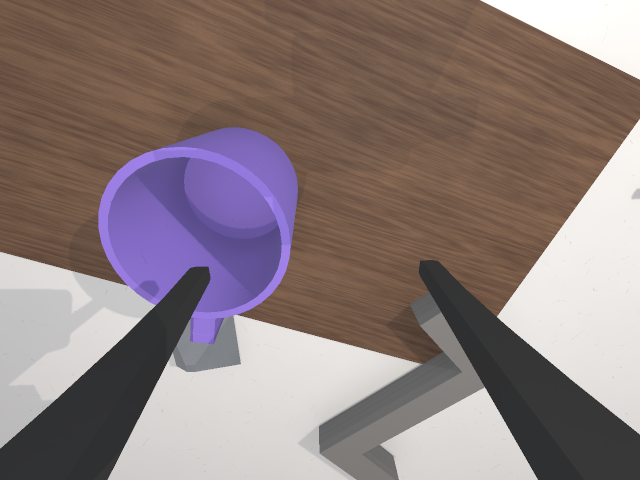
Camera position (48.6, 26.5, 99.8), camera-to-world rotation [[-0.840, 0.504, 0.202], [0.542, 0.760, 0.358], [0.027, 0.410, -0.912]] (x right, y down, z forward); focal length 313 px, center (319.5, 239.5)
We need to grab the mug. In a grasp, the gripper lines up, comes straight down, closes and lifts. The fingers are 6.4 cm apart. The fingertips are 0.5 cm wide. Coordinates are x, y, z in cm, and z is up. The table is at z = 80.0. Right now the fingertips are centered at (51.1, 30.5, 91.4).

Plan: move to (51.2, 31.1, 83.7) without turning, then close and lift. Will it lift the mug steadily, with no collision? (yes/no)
yes

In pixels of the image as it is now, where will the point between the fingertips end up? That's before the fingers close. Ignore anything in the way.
(317, 206)

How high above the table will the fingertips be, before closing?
3.7 cm

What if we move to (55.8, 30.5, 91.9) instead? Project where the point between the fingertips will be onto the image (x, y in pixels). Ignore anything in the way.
(192, 348)

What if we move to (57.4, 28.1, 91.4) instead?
(106, 310)
